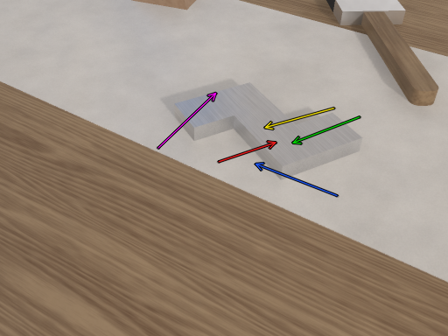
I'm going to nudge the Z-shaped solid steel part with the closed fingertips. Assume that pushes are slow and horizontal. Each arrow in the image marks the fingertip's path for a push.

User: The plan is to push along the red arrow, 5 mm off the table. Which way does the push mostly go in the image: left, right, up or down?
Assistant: right

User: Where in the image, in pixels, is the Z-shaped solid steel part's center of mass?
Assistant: (263, 126)

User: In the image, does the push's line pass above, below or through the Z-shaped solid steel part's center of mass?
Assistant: Below it

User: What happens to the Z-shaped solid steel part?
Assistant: It slides, and turns counterclockwise by about 20° (seen from above).
